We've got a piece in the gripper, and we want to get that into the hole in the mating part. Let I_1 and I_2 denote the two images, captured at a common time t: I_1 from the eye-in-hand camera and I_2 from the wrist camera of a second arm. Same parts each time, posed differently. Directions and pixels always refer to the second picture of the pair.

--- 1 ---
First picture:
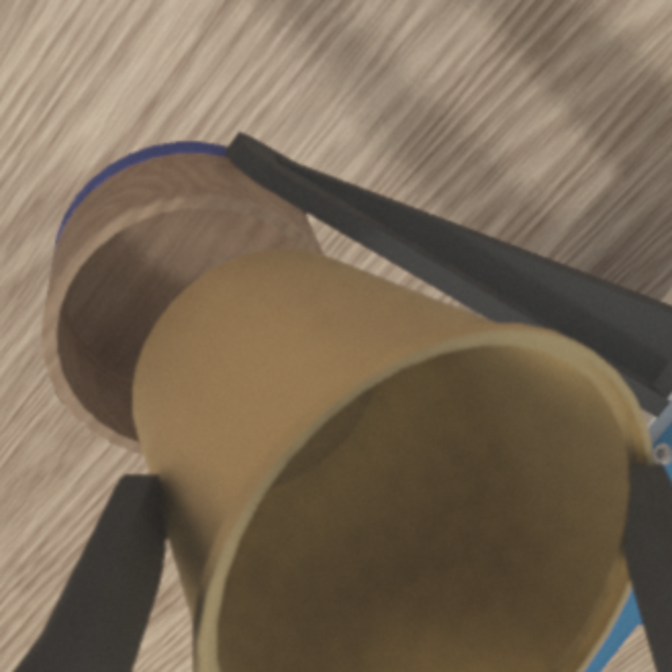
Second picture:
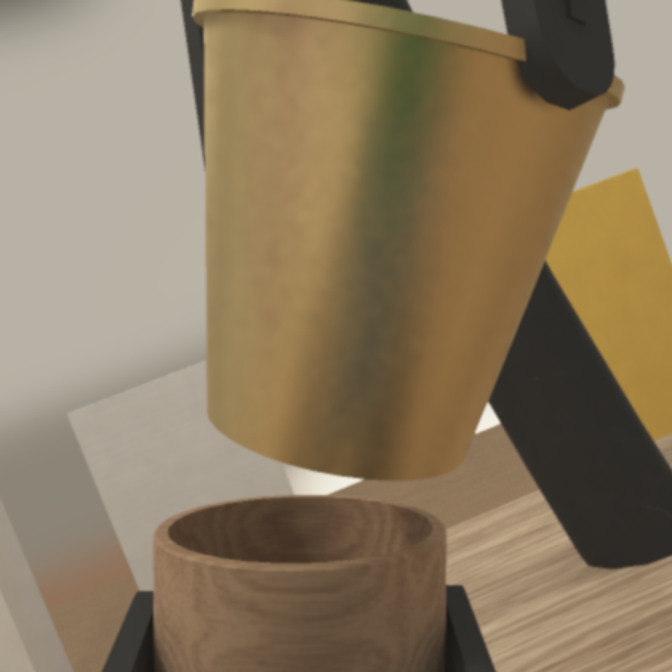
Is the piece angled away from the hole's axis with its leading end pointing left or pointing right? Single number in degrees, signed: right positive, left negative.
-10
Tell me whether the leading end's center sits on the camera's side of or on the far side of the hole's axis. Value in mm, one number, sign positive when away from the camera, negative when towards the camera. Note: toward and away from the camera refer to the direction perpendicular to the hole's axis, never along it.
-7.0
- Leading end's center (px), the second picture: (338,425)

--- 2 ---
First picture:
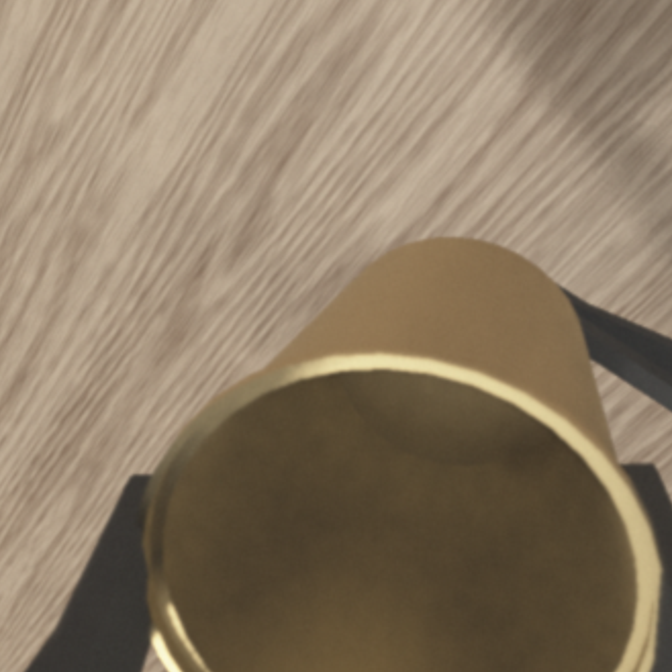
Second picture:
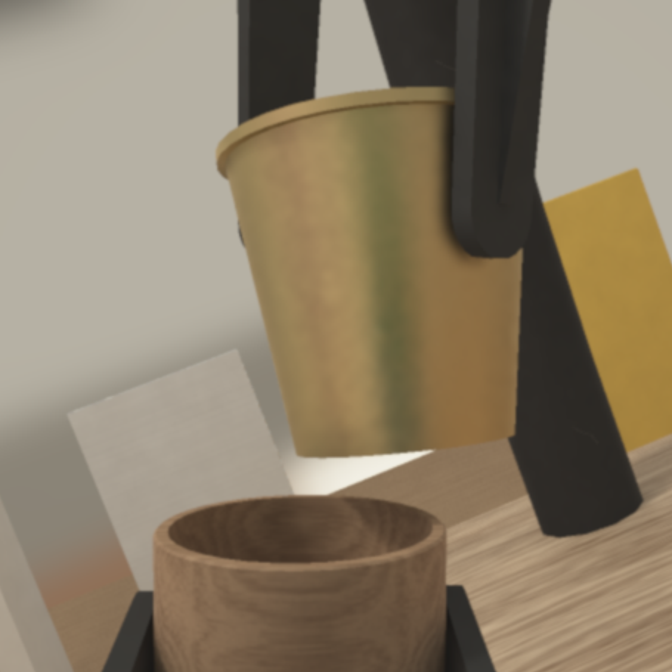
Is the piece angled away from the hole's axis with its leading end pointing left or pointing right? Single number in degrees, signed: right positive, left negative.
6
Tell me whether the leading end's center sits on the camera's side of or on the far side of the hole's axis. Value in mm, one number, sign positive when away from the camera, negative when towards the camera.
16.4
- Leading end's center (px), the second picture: (405,443)

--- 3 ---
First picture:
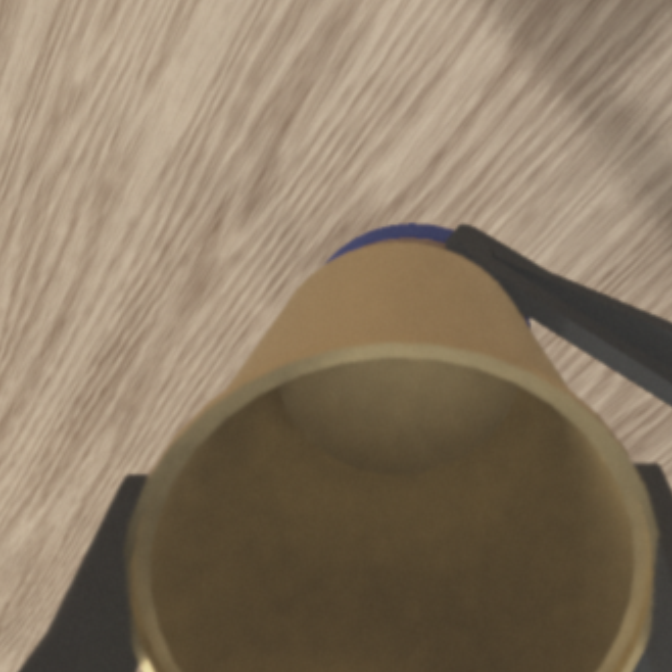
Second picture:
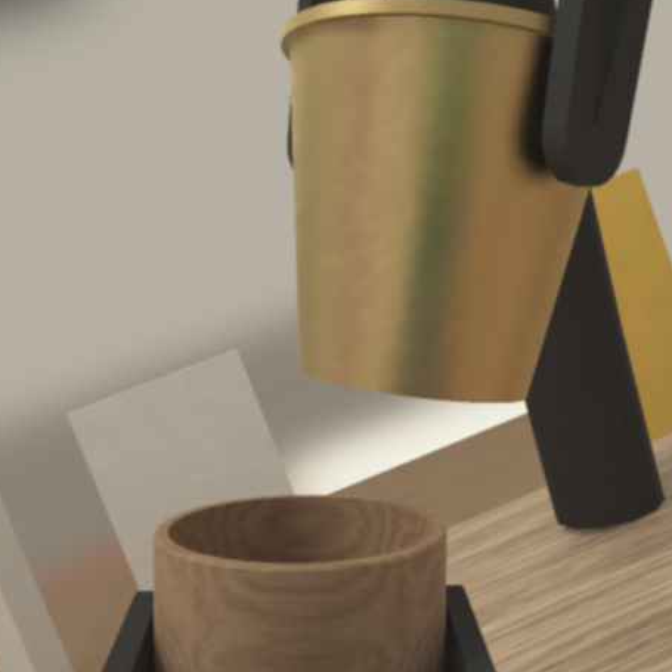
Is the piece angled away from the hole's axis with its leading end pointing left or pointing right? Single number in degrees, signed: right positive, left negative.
-7
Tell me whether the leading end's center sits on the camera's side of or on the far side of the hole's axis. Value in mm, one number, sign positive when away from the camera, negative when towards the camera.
11.3
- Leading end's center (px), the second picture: (412,381)

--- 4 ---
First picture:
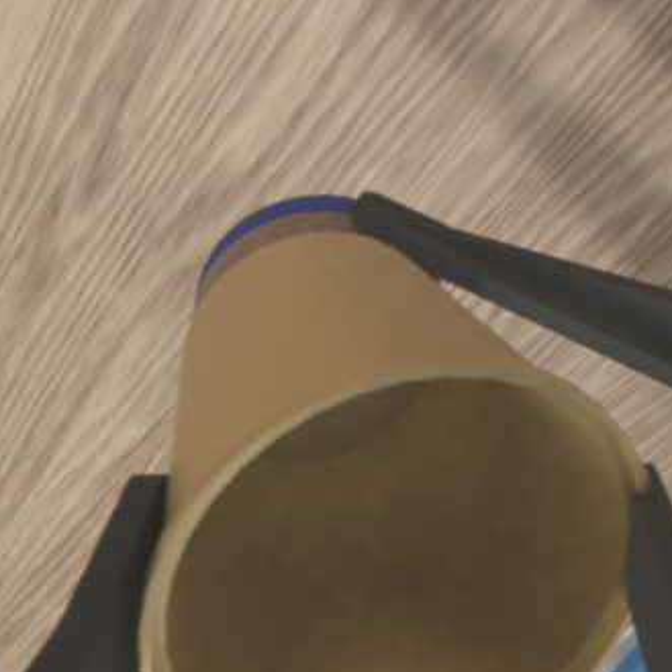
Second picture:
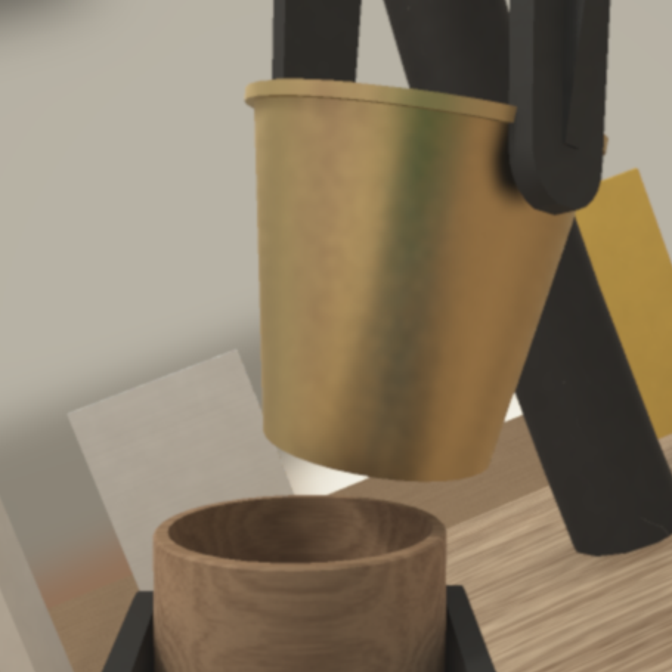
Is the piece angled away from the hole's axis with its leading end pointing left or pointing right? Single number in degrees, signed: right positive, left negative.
-8
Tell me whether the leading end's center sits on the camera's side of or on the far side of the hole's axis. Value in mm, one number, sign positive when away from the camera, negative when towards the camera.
9.9
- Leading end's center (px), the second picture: (377,441)

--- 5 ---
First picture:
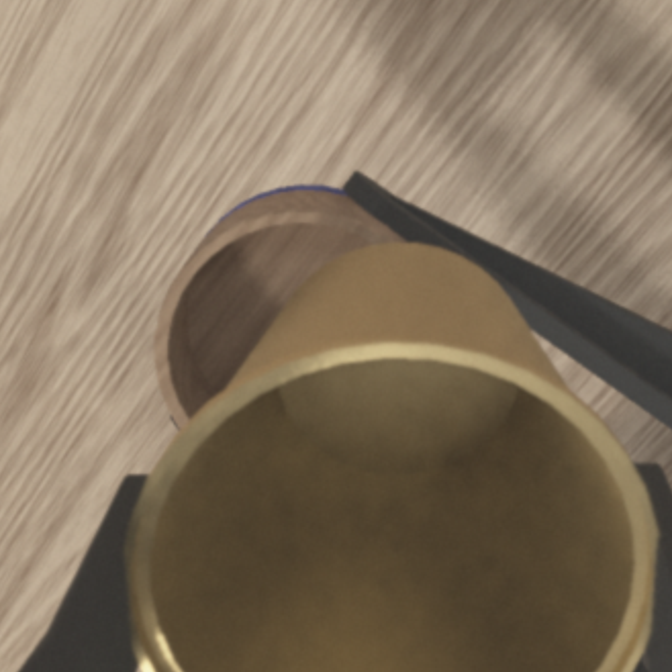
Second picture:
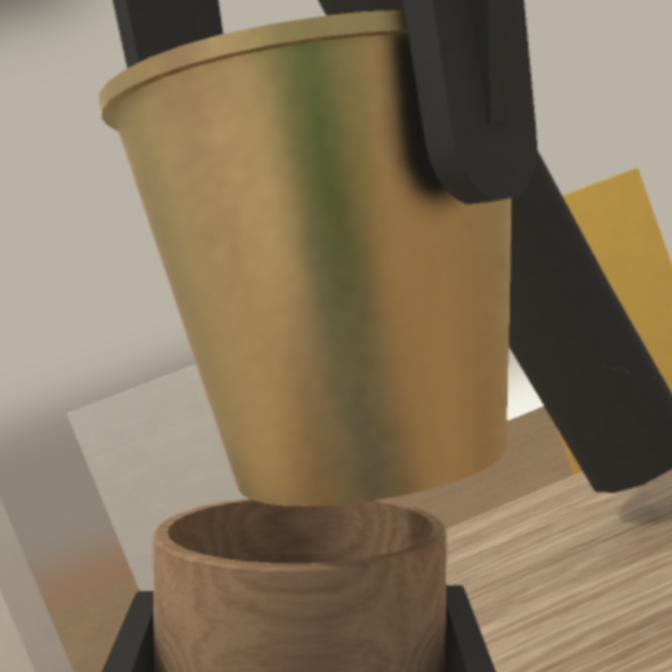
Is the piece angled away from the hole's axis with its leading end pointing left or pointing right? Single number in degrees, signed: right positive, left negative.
9
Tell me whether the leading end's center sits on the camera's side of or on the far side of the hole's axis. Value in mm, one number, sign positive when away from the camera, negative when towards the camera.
-11.4
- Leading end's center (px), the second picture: (372,461)
